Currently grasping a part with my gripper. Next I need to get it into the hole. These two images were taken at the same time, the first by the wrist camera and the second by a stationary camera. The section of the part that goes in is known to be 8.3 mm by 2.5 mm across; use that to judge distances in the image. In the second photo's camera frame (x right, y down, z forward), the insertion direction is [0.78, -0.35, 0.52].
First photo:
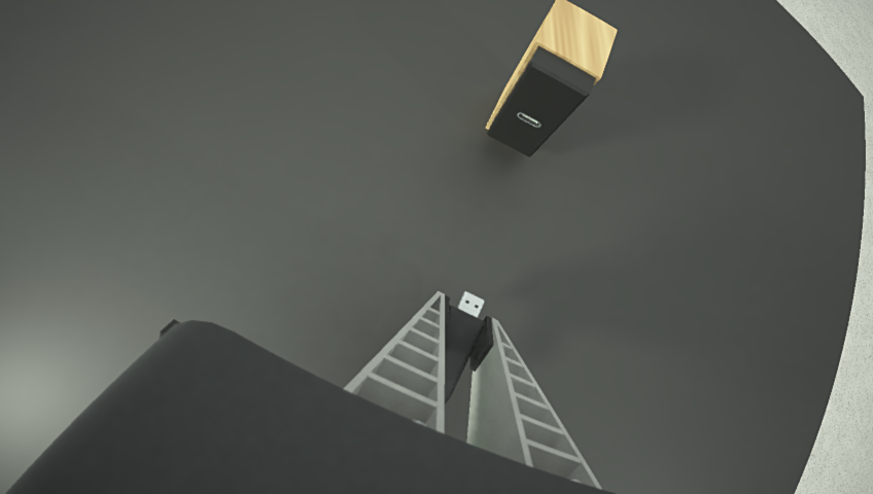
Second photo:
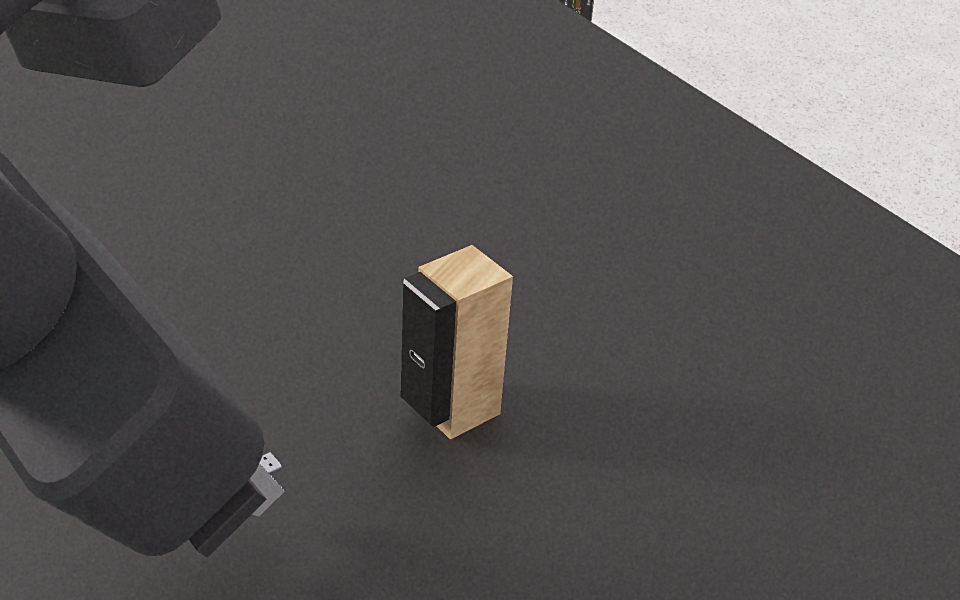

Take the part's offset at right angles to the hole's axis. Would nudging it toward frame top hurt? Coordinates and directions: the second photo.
No
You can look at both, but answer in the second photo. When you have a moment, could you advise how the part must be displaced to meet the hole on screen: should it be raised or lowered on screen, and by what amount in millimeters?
Raised, 11.8 mm
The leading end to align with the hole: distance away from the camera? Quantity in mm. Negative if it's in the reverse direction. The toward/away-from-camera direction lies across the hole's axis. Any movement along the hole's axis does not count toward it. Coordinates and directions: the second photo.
1.3
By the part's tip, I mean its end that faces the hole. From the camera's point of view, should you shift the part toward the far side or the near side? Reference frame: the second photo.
The far side
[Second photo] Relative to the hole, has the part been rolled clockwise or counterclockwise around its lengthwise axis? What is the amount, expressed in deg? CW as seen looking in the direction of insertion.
clockwise, 3 deg
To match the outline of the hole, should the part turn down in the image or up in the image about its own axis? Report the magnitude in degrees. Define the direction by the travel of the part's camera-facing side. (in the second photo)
up, 3 deg
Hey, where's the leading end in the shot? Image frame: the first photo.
(474,295)
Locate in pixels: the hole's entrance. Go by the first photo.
(529,120)
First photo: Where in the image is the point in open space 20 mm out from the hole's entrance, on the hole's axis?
(510,161)
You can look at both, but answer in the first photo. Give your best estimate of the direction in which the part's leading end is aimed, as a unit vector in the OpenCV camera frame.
[0.43, -0.88, 0.21]
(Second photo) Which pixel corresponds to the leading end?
(275,460)
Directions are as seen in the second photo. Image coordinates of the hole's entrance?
(417,359)
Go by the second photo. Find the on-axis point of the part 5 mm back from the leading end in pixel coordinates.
(263,465)
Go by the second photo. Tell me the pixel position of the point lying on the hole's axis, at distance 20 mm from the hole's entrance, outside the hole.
(374,378)
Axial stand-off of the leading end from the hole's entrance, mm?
69.7 mm
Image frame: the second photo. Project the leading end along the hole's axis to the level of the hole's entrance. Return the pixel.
(431,385)
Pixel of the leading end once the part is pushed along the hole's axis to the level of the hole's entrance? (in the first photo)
(544,138)
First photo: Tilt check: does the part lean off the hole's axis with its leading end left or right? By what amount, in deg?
0 deg
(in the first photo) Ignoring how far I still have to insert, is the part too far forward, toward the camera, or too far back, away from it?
It's too far back.
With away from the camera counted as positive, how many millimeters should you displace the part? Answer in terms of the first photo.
-8.3 mm
